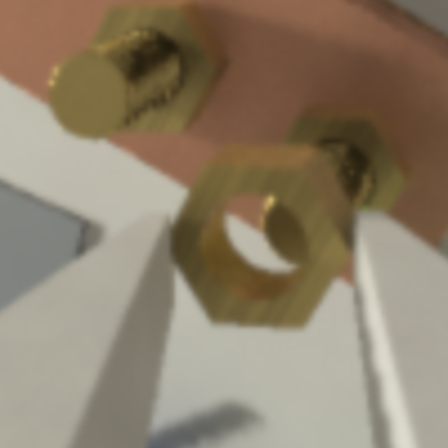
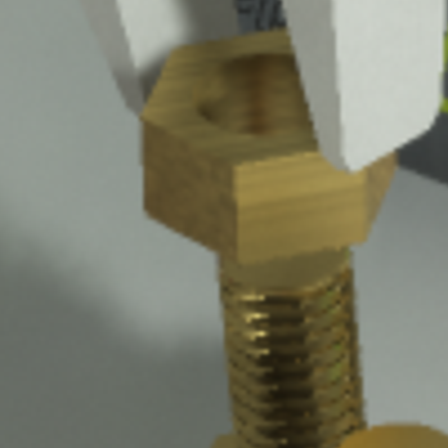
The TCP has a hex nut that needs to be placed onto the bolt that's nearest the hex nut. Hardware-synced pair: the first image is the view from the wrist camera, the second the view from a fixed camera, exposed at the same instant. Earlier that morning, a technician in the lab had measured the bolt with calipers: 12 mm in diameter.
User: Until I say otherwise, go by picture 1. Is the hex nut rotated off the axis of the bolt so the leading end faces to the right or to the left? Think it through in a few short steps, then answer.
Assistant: Leading end at (275, 221)
10 mm back along its center line: (254, 248)
If it were straight, that would be at (258, 246)
The difference has a component of 3.9 px to the left
At about 8.62 px/mm, that's 3.9 / 8.62 = 0.5 mm
Its rear end leans asin(0.5 / 10) = 3° that way, so its leading end points to the right
Final answer: Right
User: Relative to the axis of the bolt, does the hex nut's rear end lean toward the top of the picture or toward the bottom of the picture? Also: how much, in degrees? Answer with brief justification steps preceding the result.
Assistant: Leading end at (275, 221)
10 mm back along its center line: (254, 248)
If it were straight, that would be at (258, 246)
The difference has a component of 2.0 px toward the bottom of the picture
At about 8.45 px/mm, that's 2.0 / 8.45 = 0.2 mm
Its rear end leans asin(0.2 / 10) = 1° that way, so its leading end points toward the top of the picture
Final answer: Down, 1 deg
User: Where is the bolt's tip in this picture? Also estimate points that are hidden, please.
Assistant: (305, 226)
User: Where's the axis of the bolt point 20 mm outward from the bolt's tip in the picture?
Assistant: (274, 277)
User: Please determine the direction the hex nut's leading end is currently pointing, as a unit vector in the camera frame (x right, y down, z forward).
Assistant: [0.13, -0.34, 0.93]
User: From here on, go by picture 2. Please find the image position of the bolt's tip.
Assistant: (283, 251)
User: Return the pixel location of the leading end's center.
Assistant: (270, 195)
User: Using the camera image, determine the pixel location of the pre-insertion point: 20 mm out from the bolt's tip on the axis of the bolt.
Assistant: (266, 53)
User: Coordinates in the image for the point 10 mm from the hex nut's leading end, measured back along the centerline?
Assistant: (267, 96)
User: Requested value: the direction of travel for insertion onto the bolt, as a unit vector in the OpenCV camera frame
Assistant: [0.07, 0.80, 0.60]
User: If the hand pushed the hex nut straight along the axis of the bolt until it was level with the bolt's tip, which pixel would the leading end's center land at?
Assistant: (278, 275)
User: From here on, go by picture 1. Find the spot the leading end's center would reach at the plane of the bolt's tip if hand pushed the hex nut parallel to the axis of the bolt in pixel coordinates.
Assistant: (288, 204)
